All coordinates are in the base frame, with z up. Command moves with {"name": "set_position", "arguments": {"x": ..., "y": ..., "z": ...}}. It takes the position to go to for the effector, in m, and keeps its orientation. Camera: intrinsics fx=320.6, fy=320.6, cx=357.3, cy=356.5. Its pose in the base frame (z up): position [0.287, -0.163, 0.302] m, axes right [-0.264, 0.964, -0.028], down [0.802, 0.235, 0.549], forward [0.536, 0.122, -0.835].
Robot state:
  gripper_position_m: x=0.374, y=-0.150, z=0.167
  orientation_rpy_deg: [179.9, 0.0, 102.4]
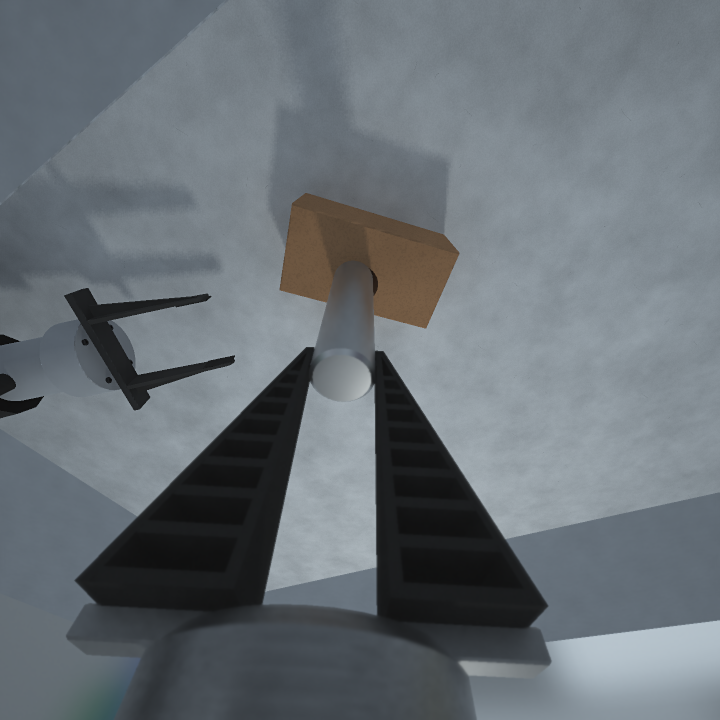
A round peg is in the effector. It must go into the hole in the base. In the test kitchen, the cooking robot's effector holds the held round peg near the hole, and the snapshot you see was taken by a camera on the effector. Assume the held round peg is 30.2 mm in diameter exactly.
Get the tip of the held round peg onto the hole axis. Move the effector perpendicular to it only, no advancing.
{"name": "set_position", "arguments": {"x": 0.377, "y": -0.145, "z": 0.167}}
